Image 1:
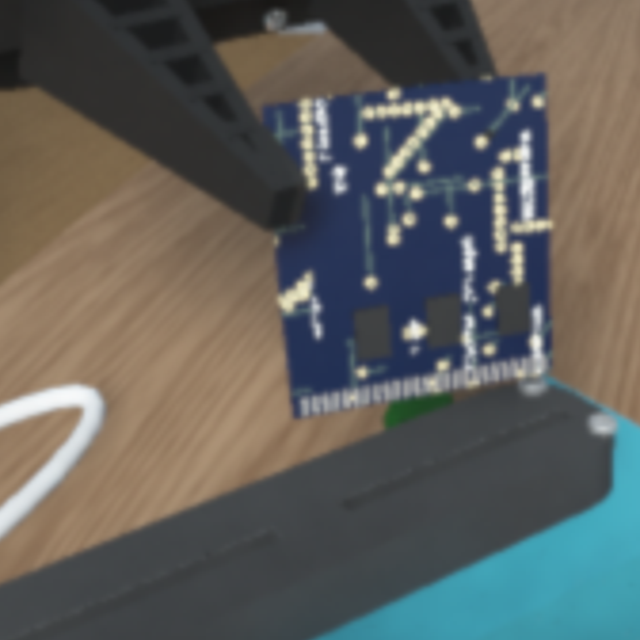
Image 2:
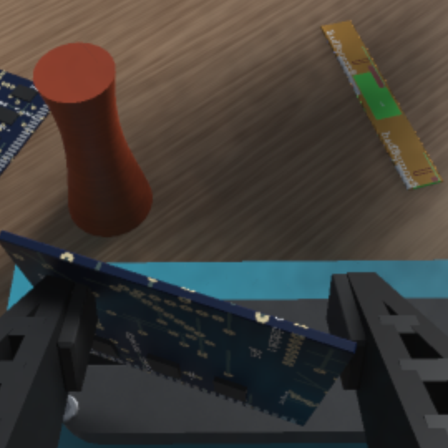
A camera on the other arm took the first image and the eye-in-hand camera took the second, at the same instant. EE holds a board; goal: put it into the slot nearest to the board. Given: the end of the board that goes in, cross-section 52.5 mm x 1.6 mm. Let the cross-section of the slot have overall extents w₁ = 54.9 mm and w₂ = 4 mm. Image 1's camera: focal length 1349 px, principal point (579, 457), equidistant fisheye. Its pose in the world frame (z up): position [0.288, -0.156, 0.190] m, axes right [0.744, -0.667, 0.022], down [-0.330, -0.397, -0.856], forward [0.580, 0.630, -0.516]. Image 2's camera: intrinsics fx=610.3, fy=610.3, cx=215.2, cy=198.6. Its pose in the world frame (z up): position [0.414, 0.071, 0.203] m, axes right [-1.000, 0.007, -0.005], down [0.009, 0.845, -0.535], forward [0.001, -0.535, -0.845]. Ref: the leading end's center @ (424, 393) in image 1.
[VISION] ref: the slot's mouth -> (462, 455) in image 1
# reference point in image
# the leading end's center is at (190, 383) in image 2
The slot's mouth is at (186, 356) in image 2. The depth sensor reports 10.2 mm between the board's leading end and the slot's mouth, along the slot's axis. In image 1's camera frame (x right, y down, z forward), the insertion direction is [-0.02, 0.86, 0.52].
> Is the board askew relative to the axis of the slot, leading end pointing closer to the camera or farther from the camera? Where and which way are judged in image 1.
closer

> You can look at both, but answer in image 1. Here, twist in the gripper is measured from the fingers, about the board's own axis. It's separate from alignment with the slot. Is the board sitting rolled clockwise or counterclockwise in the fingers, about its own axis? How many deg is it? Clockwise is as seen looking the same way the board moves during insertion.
clockwise, 19°

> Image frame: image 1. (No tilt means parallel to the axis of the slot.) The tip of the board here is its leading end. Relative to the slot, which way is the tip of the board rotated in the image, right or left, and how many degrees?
Right, 2 degrees

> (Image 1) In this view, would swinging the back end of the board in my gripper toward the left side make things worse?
Yes

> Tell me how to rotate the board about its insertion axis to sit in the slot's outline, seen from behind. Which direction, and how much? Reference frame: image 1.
Counterclockwise, 19 degrees

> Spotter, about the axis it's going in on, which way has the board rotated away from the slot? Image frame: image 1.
Clockwise

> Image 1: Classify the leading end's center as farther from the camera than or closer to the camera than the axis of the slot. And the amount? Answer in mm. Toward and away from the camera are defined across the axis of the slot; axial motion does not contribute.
farther, 6.9 mm

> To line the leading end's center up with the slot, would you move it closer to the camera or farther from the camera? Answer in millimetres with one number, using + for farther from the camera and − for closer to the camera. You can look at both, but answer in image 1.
-6.9

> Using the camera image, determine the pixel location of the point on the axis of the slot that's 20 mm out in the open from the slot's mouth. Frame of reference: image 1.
(459, 363)

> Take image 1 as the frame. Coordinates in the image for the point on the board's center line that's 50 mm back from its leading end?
(409, 142)

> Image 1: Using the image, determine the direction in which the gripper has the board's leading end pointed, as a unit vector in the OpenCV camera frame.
[0.01, 0.88, 0.47]

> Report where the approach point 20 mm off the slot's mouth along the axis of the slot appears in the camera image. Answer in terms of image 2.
(182, 327)

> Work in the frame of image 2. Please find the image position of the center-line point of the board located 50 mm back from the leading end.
(173, 311)

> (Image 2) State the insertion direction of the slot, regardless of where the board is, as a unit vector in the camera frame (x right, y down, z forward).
[0.01, 0.54, 0.84]

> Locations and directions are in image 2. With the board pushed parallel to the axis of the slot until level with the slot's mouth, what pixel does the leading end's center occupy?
(192, 395)

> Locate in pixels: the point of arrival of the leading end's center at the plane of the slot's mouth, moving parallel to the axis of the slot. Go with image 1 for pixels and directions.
(426, 439)
